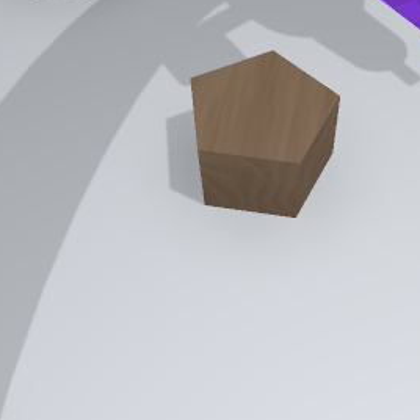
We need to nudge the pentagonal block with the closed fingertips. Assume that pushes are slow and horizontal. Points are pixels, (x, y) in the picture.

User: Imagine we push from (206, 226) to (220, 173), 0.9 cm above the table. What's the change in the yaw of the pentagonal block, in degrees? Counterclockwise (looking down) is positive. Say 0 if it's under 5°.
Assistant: -27
